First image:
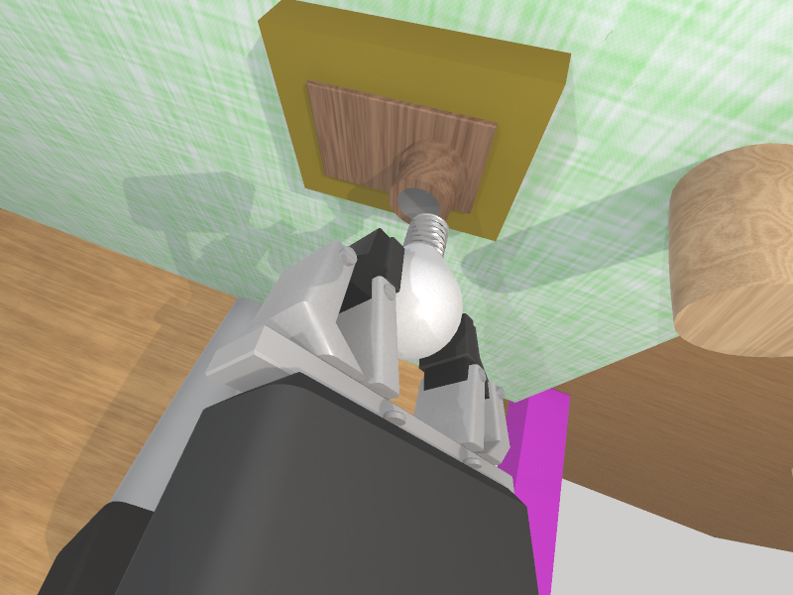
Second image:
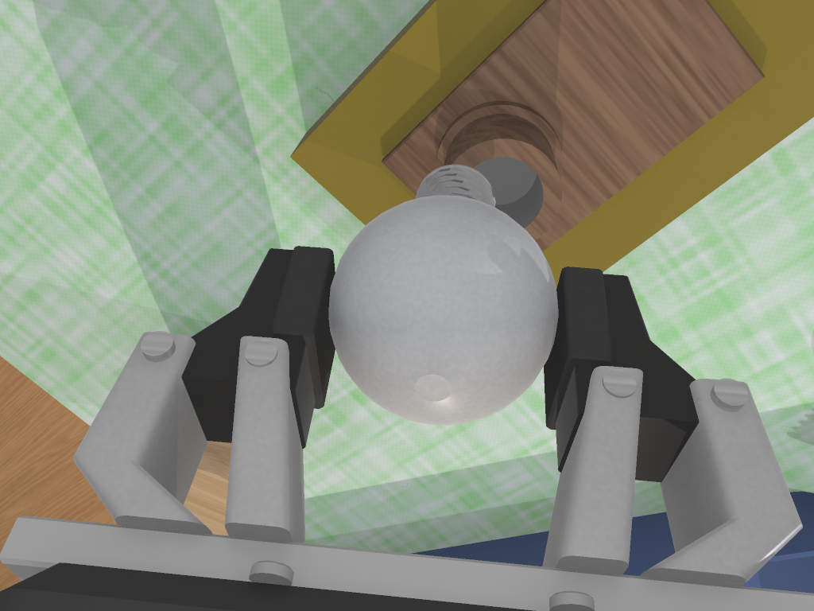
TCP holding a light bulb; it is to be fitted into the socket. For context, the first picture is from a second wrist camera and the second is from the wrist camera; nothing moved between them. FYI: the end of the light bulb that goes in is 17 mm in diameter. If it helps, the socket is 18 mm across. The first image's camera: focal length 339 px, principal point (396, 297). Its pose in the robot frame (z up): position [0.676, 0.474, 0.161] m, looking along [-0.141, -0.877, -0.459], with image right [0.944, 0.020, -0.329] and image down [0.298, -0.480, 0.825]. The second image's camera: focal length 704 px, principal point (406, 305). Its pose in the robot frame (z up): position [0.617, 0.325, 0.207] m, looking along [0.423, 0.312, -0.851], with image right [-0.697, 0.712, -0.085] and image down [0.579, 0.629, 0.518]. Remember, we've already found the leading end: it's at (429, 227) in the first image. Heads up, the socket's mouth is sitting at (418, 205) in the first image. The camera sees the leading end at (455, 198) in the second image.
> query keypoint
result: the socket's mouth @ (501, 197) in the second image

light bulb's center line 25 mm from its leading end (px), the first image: (416, 274)
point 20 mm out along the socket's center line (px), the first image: (402, 242)
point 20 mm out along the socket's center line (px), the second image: (504, 238)
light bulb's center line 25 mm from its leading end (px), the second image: (447, 263)
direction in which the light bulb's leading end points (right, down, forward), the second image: [0.11, -0.60, 0.79]
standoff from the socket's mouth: 0.30 cm
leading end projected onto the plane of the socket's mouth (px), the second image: (456, 193)
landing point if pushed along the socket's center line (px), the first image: (431, 222)
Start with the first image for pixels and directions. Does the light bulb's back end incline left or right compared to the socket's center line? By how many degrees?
right, 4.5°
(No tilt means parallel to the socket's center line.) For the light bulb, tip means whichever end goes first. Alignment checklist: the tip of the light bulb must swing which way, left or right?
right
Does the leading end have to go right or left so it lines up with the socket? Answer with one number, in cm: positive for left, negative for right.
0.75
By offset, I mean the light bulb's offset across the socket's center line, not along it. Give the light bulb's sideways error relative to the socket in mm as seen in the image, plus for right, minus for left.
+7.5 mm
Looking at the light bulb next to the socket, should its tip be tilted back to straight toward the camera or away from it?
Its tip should be tilted back toward the camera.
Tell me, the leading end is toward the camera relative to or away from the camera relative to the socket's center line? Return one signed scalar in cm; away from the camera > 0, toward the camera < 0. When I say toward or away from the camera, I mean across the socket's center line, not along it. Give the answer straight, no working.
0.61
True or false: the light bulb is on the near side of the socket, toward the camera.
False
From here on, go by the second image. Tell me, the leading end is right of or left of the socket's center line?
left
